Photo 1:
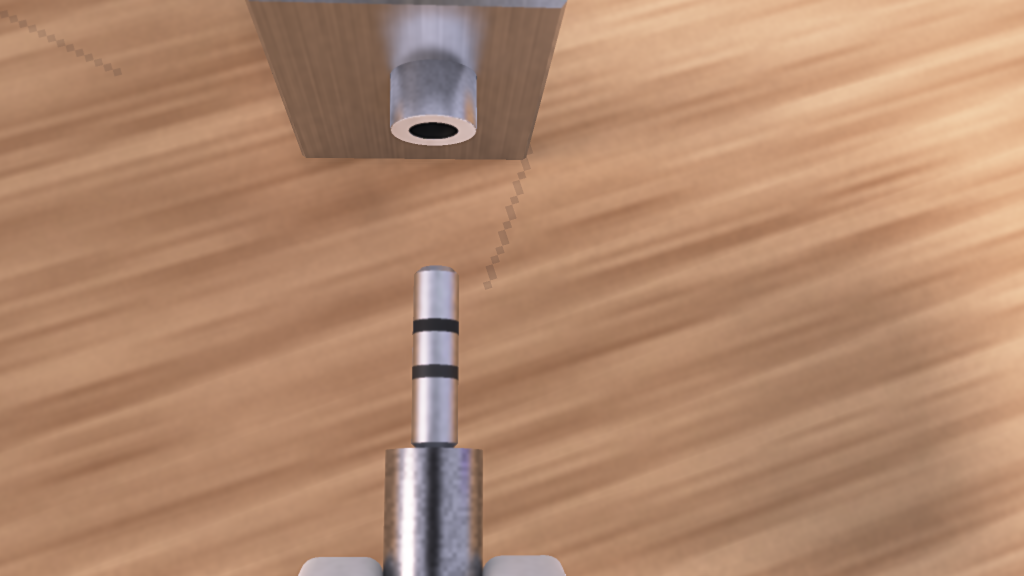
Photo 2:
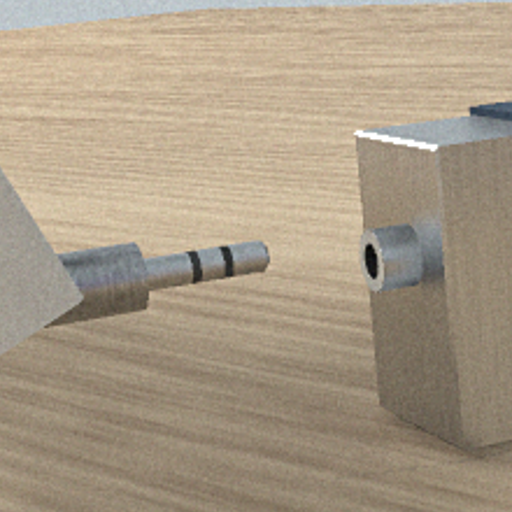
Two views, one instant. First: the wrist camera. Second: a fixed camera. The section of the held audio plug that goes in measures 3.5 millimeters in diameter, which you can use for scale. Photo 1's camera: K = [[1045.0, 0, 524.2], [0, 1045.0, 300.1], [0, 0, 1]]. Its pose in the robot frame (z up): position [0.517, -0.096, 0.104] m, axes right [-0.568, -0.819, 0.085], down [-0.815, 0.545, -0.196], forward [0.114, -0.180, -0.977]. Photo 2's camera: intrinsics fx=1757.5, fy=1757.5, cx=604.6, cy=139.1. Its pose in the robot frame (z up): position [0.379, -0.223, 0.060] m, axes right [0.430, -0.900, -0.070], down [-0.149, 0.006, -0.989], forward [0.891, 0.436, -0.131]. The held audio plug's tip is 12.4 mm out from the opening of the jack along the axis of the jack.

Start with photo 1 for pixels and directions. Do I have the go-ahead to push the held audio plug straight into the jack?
Not yet. Shift the held audio plug 2.7 mm to the far side. Then guide it straight in.

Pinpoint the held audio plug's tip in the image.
[436, 269]

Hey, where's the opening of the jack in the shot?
[433, 130]

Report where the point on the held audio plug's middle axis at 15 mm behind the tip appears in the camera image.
[434, 463]

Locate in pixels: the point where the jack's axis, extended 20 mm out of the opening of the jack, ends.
[434, 370]

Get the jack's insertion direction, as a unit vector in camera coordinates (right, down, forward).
[-0.02, -0.98, 0.19]

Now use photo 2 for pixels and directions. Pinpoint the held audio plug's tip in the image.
[265, 255]

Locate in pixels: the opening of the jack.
[371, 261]

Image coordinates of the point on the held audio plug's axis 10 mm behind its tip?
[175, 270]

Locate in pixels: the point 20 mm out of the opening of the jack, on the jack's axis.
[199, 291]

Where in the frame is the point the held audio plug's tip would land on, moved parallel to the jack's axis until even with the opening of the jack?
[370, 237]

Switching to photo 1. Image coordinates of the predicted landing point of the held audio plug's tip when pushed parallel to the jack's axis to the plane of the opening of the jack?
[436, 118]

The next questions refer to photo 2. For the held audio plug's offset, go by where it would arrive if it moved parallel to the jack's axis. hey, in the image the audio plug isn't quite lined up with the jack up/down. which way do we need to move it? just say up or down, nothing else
down

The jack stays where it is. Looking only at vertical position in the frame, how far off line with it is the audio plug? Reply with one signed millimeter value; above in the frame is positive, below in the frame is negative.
+2.6 mm
